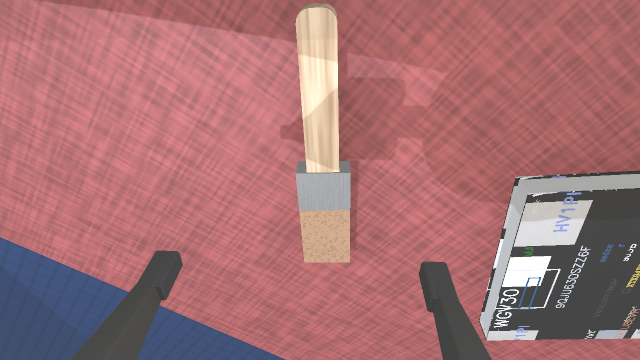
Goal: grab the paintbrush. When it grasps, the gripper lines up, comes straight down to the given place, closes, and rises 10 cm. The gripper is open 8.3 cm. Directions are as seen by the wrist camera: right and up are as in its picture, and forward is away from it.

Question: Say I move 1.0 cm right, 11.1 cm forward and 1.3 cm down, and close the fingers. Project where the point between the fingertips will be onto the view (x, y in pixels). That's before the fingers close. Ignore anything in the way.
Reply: (324, 244)

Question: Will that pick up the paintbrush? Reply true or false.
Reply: true

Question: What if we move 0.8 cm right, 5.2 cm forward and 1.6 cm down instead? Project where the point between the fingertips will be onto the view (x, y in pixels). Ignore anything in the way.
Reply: (322, 270)

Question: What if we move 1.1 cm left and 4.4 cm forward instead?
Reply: (281, 241)
